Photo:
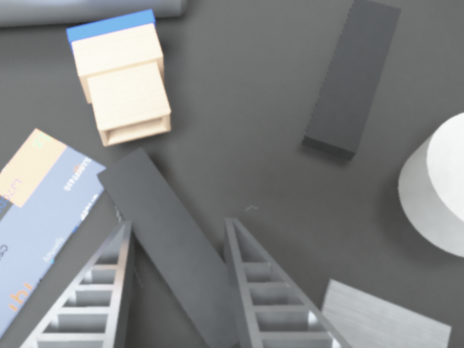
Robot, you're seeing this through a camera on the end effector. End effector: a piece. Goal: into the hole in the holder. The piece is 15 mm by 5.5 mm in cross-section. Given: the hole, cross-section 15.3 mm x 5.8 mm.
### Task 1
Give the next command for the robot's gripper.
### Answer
Tilt the piece's tail end 19.7° to the left and 2.7° toward the viewer, pivoting on its tip. Move the piece 7 mm to the right and 9 mm toward the viewer. Then guide it straight in.
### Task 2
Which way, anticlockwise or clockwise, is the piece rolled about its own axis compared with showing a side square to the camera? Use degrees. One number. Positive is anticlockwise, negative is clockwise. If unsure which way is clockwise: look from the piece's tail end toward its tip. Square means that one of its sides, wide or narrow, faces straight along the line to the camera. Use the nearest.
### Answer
-7.4
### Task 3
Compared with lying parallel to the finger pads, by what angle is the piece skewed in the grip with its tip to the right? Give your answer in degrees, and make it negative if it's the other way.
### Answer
-32.6
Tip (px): (119, 164)
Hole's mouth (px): (136, 130)
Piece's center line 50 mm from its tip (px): (223, 316)
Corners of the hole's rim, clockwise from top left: (107, 131), (163, 118), (163, 128), (110, 141)
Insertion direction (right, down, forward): [-0.22, -0.89, 0.41]
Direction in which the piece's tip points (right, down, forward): [-0.54, -0.77, 0.34]
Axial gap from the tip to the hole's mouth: 5 mm
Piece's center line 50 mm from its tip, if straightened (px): (161, 344)
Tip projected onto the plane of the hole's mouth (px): (116, 150)
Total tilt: 19.9°
